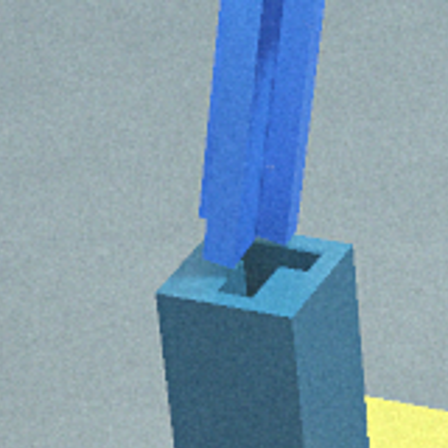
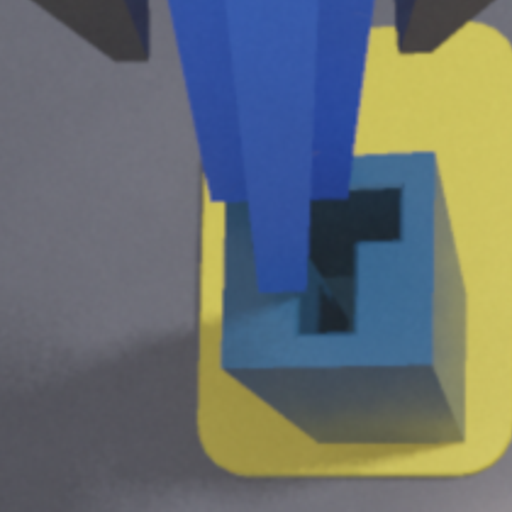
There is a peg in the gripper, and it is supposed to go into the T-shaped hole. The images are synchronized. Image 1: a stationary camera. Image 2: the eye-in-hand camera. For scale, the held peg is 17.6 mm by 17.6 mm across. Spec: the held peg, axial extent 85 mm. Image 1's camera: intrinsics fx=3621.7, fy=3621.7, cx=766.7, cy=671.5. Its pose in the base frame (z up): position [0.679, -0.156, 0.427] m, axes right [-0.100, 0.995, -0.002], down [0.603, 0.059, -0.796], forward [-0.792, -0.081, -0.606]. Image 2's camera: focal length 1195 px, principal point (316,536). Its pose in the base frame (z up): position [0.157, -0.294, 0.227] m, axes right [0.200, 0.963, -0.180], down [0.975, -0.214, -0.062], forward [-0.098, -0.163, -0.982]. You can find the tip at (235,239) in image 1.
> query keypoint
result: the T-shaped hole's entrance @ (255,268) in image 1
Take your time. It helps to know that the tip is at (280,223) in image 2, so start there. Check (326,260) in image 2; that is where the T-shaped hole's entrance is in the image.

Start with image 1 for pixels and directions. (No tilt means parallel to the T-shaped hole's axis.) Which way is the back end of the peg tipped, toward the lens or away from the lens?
Toward the lens
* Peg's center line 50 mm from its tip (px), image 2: (273,42)
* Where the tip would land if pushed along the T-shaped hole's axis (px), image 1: (237,252)
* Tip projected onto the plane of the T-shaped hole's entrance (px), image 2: (284,230)
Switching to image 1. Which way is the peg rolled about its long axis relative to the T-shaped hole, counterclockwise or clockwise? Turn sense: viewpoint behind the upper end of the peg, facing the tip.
Counterclockwise
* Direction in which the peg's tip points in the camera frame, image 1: [-0.18, 0.74, 0.65]
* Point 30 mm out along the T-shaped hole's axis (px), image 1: (240,126)
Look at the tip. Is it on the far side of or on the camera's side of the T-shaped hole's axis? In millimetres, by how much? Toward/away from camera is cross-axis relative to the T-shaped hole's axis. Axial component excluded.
Far side, 6.3 mm
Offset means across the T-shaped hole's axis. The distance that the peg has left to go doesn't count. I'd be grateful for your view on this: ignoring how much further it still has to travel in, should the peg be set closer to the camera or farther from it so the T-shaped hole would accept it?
closer
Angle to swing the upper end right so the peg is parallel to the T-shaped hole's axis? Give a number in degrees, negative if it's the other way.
-10
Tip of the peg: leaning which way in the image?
Left
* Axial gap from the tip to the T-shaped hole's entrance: 2.8 mm
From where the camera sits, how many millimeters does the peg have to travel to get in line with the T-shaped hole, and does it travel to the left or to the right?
3.0 mm, to the right
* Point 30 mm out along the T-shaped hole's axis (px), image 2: (277,178)
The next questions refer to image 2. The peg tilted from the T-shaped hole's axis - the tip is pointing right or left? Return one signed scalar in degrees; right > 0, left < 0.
-11
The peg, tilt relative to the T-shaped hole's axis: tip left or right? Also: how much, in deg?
Left, 11°
